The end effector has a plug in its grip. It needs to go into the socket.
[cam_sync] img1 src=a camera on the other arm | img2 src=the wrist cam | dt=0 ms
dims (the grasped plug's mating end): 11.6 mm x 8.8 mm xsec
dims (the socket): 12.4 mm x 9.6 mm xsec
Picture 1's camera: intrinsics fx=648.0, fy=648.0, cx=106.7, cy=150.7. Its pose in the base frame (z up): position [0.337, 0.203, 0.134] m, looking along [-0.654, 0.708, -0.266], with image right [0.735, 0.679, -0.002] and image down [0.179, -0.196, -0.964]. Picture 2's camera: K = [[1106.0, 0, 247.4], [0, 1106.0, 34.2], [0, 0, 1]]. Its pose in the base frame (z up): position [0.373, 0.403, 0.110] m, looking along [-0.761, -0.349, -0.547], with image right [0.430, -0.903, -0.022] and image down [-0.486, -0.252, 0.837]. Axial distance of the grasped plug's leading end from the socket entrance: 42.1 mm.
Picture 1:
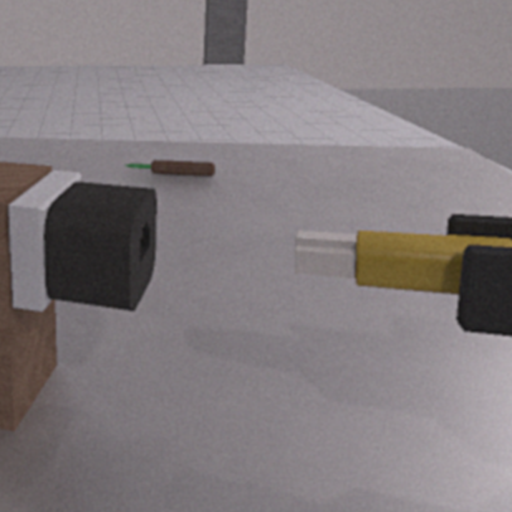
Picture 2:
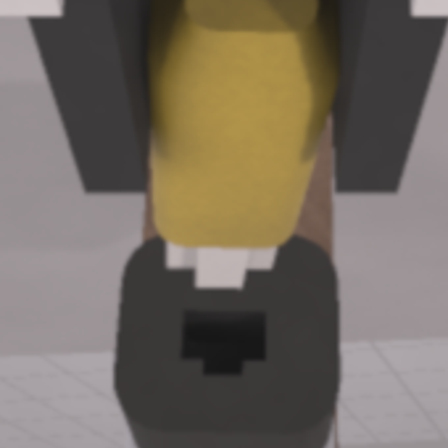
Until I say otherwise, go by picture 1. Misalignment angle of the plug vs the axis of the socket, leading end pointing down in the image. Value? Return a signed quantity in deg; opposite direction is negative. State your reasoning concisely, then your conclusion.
Leading end at (296, 252)
30 mm back along its center line: (419, 262)
If it were straight, that would be at (417, 266)
The difference has a component of 4.7 px up in the image
At about 3.96 px/mm, that's 4.7 / 3.96 = 1.2 mm
Its back end leans asin(1.2 / 30) = 2° that way, so its leading end points down in the image
So: 2
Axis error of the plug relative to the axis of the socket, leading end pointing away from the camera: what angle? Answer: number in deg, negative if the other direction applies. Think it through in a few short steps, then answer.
Leading end at (296, 252)
30 mm back along its center line: (419, 262)
If it were straight, that would be at (417, 266)
The difference has a component of 2.2 px toward the camera
At about 0.76 px/mm, that's 2.2 / 0.76 = 2.9 mm
Its back end leans asin(2.9 / 30) = 6° that way, so its leading end points away from the camera
So: 6
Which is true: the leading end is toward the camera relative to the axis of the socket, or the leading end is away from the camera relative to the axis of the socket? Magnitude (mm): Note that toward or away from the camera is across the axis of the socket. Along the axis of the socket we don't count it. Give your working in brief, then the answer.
Picture 1: leading end at (296, 252), socket at (144, 243)
Picture 2: leading end at (219, 240), socket at (224, 335)
Let g be the gap along the axis, d the offset away from picture 1's camera, and s the offset downward in picture 1
s ≈ -2.2 mm
In picture 1 it looks 40.8 mm out along the axis: 0.98 g + 0.21 d = 40.8
In picture 2 it looks 0.4 mm across the axis (right is positive): -0.86 d + 0.51 s = 0.4
Solving: g = 42.0 mm, d = -1.8 mm
So: Toward, 1.8 mm
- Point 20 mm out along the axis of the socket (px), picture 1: (214, 251)
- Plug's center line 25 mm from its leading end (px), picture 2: (230, 155)
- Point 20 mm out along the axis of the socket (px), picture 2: (220, 286)
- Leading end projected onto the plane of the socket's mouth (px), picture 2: (228, 353)
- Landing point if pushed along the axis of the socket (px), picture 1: (144, 235)
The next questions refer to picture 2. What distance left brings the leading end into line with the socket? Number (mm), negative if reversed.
0.4
